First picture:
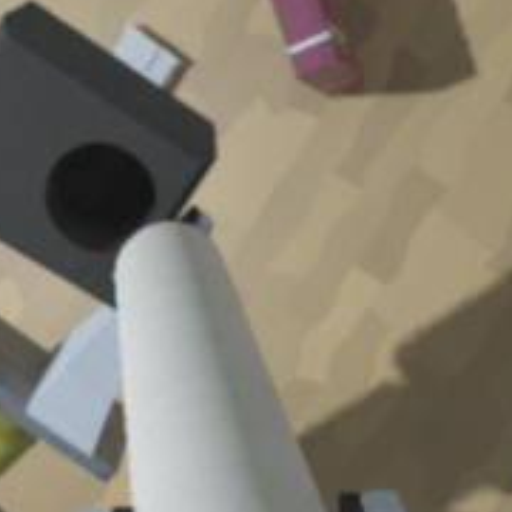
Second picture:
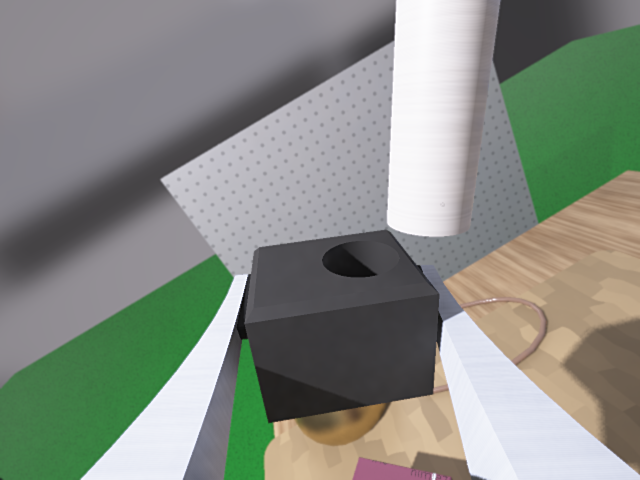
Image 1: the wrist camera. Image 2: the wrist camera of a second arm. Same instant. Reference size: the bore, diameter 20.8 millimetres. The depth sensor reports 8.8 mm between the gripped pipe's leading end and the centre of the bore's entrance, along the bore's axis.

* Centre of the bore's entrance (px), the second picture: (360, 257)
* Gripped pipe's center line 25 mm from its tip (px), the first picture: (182, 326)
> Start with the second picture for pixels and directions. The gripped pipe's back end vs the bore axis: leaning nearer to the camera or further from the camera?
Further
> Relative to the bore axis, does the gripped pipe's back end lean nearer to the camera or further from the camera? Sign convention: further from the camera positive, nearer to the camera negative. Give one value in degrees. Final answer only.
+5
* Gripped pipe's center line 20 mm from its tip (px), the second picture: (434, 142)
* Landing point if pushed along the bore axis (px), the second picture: (426, 253)
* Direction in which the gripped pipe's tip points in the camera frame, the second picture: [0.03, 0.93, 0.35]
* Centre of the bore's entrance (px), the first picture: (100, 198)
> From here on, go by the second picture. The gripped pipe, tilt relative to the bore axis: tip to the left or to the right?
Left
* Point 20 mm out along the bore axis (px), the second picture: (356, 186)
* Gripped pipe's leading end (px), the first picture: (171, 276)
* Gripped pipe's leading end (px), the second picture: (427, 222)
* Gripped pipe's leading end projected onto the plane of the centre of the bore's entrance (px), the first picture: (172, 260)
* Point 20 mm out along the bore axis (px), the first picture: (90, 230)
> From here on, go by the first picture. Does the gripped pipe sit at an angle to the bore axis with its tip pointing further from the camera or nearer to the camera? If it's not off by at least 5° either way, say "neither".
neither
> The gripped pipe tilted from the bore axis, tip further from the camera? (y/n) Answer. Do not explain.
Yes
